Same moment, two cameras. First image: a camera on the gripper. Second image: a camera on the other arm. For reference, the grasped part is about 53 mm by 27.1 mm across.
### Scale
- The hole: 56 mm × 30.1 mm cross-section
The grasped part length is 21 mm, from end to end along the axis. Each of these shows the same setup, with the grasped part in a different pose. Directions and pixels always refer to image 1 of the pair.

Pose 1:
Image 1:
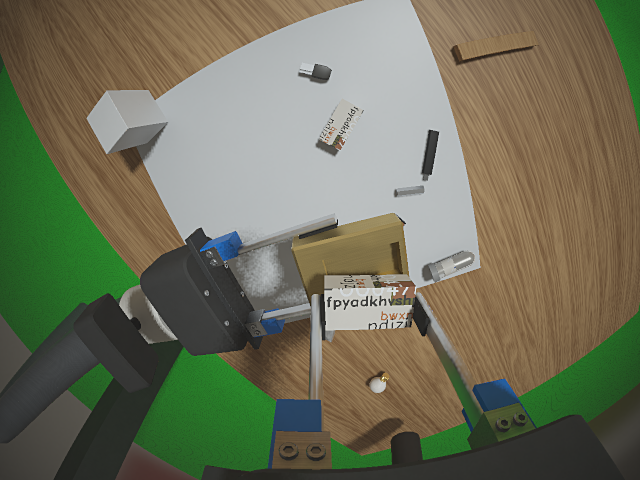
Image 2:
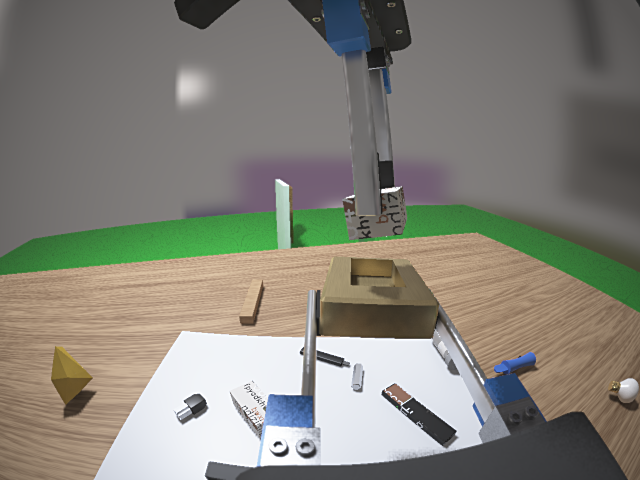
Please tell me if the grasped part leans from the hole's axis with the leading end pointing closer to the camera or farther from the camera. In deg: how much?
11° farther
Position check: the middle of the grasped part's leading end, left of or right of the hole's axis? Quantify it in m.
0.0048 m left
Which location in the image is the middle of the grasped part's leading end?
[365, 294]
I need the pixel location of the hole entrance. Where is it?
[364, 268]
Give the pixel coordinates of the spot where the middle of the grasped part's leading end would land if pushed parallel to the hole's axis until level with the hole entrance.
[359, 273]

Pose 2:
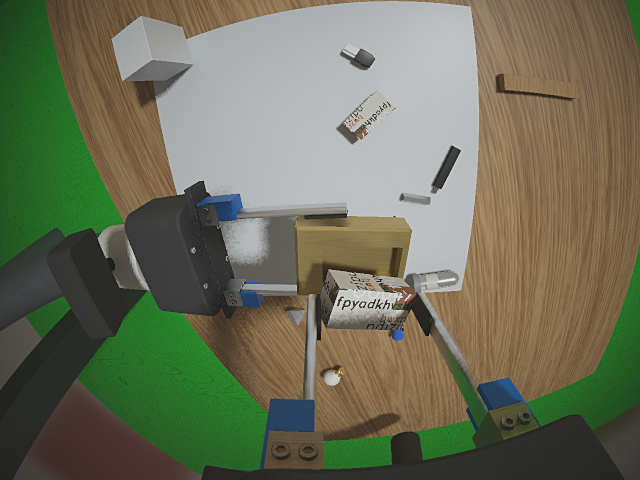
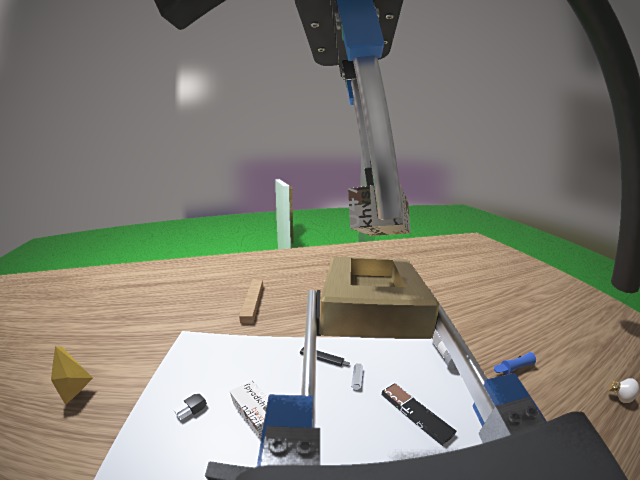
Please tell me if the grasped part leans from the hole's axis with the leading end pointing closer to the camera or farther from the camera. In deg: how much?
1° farther
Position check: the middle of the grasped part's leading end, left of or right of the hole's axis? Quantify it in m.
0.0043 m left
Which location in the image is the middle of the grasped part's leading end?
[360, 292]
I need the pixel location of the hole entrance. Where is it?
[361, 265]
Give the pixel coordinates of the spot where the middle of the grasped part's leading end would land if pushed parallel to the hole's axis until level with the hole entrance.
[356, 270]

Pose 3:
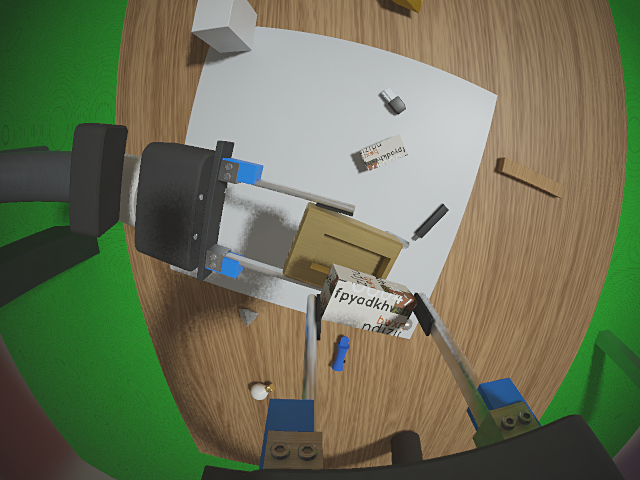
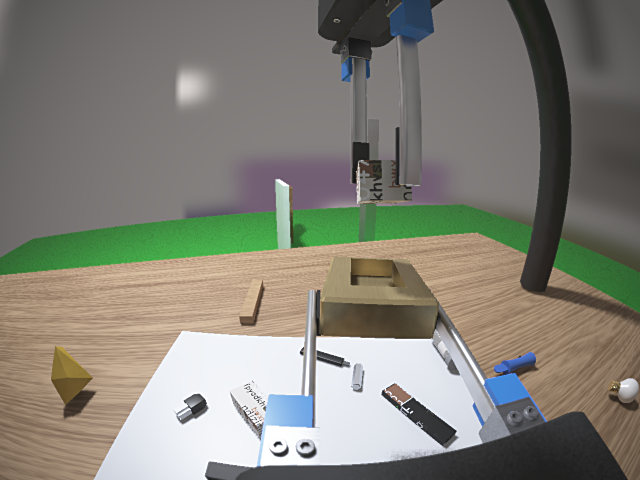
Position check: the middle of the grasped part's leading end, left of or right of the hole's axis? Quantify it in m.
0.0022 m right
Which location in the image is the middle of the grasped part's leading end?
[362, 293]
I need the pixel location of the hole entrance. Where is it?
[351, 263]
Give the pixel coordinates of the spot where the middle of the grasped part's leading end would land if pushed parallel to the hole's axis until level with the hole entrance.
[354, 266]
